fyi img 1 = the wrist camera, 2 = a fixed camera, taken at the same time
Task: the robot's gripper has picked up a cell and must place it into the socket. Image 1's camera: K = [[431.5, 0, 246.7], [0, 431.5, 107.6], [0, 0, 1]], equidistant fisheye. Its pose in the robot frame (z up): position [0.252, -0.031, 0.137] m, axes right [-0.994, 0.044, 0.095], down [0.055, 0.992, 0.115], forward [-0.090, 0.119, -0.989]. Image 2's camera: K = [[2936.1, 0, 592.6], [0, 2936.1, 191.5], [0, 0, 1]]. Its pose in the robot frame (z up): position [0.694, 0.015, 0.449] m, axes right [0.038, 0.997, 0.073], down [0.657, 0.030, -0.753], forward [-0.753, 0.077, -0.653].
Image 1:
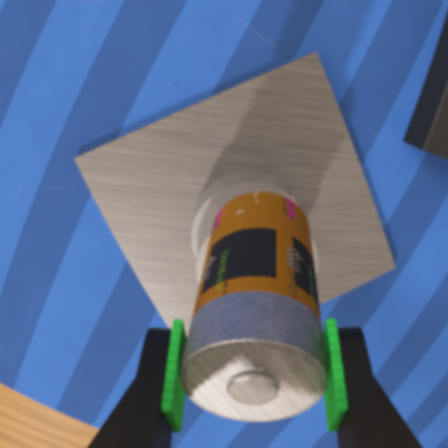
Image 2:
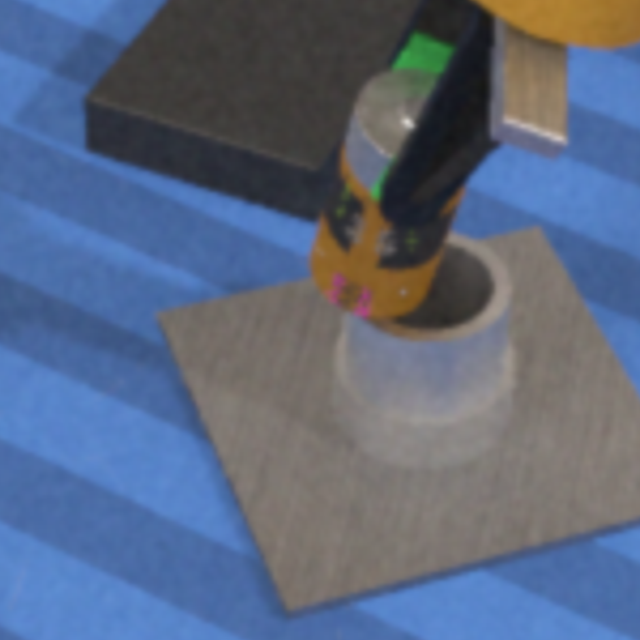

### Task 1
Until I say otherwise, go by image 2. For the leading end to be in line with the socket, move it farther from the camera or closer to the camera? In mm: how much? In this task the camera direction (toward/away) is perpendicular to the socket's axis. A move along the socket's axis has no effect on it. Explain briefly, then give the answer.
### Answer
Image 2: leading end at (369, 269), socket at (428, 284)
Image 1: leading end at (261, 233), socket at (258, 268)
Let g be the gap along the axis, d the offset away from image 2's camera, and s the offset to the right in image 2
s ≈ -12.4 mm
In image 2 it looks 2.6 mm out along the axis: 0.73 g + 0.68 d + 0.01 s = 2.6
In image 1 it looks 3.2 mm across the axis (right is positive): 0.98 d - 0.2 s = 3.2
Solving: g = 3.0 mm, d = 0.7 mm
=> closer, 0.7 mm

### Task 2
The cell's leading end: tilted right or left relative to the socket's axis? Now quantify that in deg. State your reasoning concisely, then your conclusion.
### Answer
Leading end at (369, 269)
10 mm back along its center line: (379, 240)
If it were straight, that would be at (371, 234)
The difference has a component of 9.1 px right
At about 4.83 px/mm, that's 9.1 / 4.83 = 1.9 mm
Its back end leans asin(1.9 / 10) = 11° that way, so its leading end points left
=> left, 11°

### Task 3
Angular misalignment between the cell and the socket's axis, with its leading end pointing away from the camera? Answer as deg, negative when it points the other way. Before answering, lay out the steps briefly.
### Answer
If it were straight, the cell would be seen about 47° from end-on
It's seen about 39° from end-on
Its back end leans 47 - 39 = 8° closer to the camera, so its leading end points farther from the camera
=> 8
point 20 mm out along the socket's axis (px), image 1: (268, 306)
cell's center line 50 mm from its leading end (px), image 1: (252, 387)
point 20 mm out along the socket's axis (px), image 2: (432, 213)
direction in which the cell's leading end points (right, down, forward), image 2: [-0.26, 0.62, 0.74]
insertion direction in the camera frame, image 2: [-0.07, 0.75, 0.65]
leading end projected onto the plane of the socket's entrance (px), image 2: (369, 280)
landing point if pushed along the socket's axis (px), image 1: (259, 228)

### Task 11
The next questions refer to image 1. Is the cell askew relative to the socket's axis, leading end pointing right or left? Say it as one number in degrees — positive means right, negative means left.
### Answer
11

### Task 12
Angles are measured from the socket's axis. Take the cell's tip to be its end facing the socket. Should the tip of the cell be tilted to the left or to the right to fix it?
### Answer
The tip should be tilted to the left.
